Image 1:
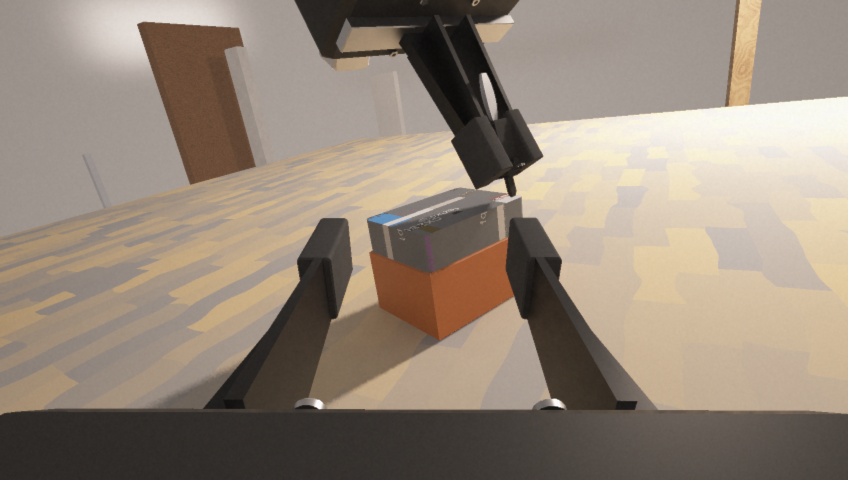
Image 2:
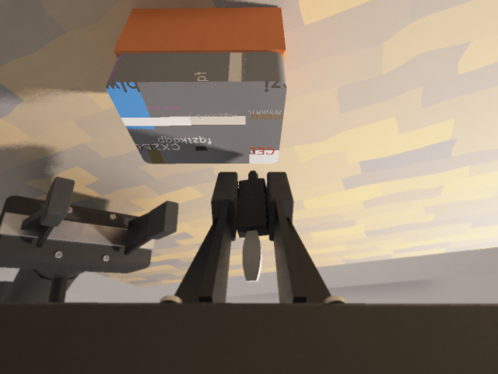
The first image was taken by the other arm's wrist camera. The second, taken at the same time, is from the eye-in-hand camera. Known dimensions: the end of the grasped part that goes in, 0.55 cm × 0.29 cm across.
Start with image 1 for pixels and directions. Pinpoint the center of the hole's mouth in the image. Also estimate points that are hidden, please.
(456, 212)
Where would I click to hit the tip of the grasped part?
(512, 196)
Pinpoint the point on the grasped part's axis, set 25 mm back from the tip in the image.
(501, 148)
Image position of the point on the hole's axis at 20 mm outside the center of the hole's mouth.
(452, 173)
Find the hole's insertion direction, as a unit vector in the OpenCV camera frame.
[0.13, 0.93, 0.34]
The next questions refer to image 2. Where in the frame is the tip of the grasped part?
(252, 171)
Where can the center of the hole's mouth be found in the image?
(201, 148)
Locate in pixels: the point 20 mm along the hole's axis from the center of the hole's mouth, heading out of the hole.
(197, 182)
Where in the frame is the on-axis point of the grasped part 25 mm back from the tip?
(252, 207)
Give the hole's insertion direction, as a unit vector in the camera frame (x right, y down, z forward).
[0.00, -0.85, 0.53]
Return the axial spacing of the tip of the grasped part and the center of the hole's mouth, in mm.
3.1 mm
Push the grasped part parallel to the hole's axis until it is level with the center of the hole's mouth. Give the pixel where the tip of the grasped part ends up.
(252, 166)
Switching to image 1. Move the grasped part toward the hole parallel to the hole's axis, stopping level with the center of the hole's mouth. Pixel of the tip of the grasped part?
(513, 202)
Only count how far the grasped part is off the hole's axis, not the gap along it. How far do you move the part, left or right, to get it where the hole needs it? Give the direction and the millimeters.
29.0 mm left
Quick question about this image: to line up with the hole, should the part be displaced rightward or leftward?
It should be displaced leftward.
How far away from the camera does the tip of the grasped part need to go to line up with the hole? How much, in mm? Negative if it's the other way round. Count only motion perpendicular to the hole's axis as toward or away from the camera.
-7.7
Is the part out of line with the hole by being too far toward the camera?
No
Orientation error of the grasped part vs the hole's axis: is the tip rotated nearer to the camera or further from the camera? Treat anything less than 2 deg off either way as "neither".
nearer
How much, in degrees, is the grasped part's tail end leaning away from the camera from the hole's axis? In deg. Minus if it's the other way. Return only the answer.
+8
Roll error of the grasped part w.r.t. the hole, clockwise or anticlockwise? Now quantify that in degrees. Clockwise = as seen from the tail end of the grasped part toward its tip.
Unclear from this view: somewhere between 4 deg clockwise and 24 deg anticlockwise. A closer look or another angle would help.
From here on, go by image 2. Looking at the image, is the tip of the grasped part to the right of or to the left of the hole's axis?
right
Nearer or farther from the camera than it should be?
farther
